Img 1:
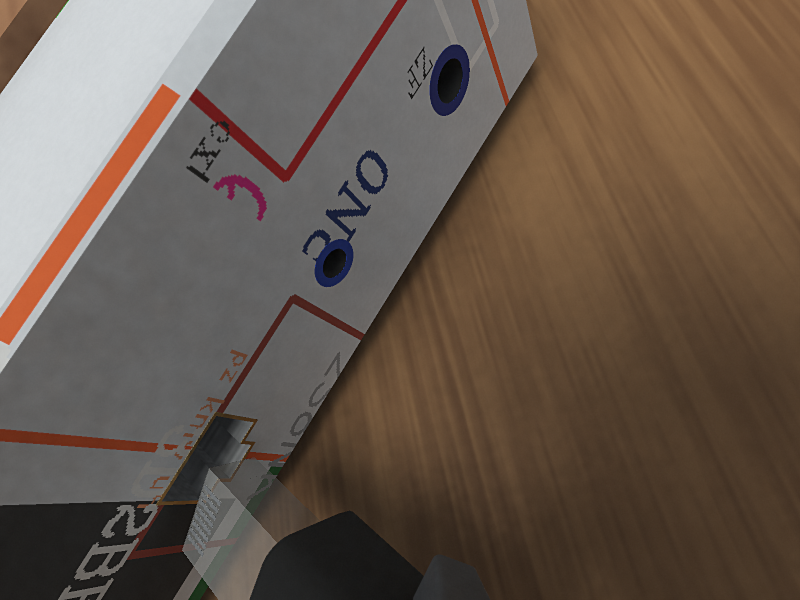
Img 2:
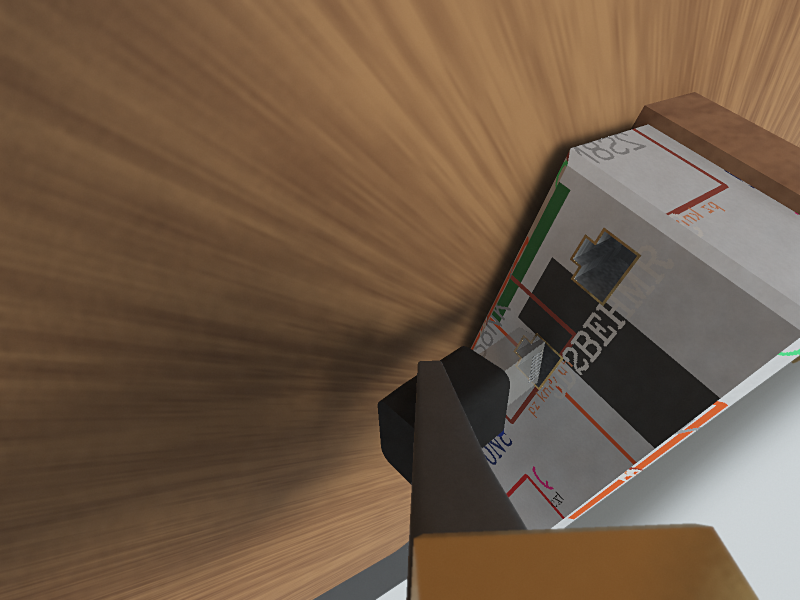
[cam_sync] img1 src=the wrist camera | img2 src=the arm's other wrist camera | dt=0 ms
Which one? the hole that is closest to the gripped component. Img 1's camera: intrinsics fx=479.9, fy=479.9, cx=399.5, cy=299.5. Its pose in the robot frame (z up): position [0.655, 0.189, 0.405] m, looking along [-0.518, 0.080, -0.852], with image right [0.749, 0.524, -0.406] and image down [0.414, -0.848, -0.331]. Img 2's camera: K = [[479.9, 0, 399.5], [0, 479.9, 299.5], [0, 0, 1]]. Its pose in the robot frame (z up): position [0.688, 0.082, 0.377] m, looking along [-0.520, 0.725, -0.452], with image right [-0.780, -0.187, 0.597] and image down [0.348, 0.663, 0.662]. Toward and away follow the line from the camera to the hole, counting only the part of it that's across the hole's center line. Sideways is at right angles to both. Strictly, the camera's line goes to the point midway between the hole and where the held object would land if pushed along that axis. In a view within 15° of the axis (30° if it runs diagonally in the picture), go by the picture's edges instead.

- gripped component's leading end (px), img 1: [218, 501]
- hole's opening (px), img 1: [210, 459]
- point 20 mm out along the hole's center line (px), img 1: [312, 570]
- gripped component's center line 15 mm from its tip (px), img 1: [291, 585]
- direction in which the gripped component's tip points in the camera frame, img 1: [-0.74, -0.38, 0.55]
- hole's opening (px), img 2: [538, 362]
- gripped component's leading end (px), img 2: [529, 354]
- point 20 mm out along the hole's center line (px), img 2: [475, 403]
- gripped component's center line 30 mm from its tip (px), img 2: [428, 428]
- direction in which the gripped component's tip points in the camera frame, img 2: [0.76, -0.39, 0.52]
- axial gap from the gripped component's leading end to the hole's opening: 3.5 mm
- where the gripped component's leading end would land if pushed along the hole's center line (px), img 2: [539, 347]
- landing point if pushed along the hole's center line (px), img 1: [203, 484]

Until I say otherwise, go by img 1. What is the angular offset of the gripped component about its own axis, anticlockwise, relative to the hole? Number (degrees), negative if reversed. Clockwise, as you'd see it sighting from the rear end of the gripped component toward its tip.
17.6

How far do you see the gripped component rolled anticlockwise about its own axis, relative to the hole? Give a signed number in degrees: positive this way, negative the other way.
17.6

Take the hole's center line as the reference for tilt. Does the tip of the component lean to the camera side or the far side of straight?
It leans to the far side, by 3.0°.

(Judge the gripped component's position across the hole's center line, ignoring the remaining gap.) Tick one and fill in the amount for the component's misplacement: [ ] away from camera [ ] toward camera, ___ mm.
Away from camera, 3.1 mm

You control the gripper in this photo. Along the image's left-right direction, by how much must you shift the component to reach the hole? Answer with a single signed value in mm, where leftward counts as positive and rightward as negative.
-2.4 mm

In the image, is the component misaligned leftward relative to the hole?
Yes
